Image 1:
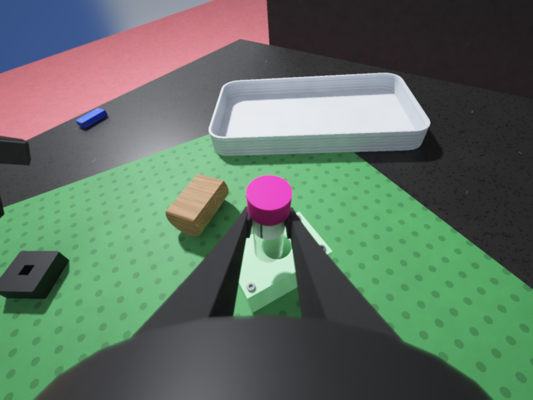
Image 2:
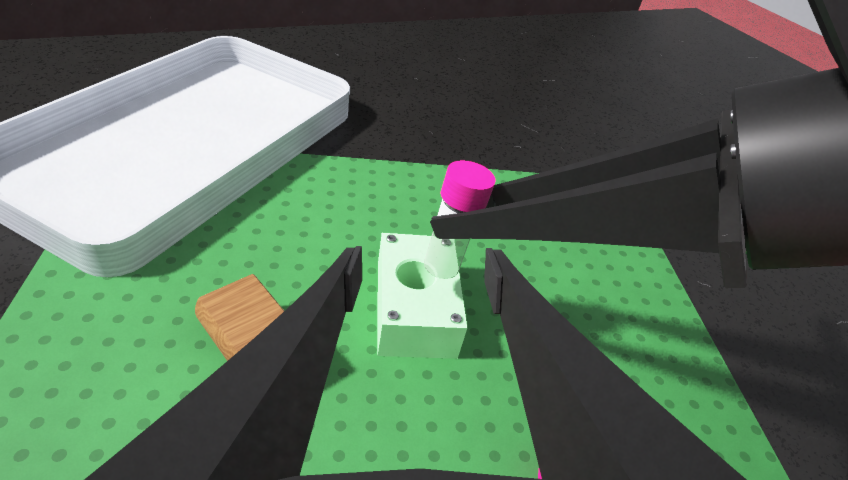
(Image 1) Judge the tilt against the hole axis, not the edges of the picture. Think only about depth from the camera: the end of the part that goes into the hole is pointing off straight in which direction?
Away from the camera
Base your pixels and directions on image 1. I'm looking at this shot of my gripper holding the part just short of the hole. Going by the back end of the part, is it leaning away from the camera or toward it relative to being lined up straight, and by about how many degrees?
Toward the camera, 3°
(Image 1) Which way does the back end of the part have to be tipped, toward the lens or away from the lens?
Away from the lens
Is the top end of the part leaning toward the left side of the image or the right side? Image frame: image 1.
Right side
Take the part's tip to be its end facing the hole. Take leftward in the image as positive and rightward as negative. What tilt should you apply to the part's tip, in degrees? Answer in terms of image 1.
-4°
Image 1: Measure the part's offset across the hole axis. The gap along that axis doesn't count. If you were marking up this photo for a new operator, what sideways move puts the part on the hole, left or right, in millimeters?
Right, 6.5 mm
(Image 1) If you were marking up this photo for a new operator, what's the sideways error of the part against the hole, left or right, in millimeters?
Left, 6.5 mm
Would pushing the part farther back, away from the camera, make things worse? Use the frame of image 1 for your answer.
No
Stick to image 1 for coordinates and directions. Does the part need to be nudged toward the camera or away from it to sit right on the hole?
Away from it
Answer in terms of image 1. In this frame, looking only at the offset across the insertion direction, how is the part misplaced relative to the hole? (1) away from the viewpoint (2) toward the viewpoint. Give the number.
2
